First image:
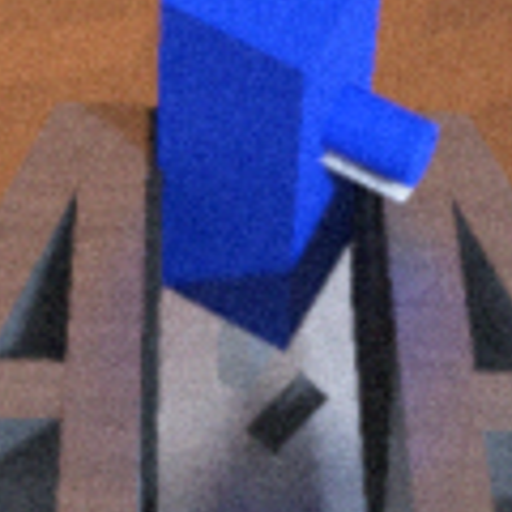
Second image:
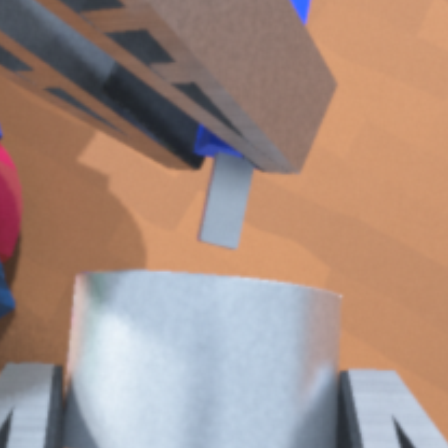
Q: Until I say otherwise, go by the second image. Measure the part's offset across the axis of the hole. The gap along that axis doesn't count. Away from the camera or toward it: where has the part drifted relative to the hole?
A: Away from it
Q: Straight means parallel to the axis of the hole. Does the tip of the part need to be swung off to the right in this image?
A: Yes.
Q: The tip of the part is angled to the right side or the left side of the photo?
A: It is angled to the left side.
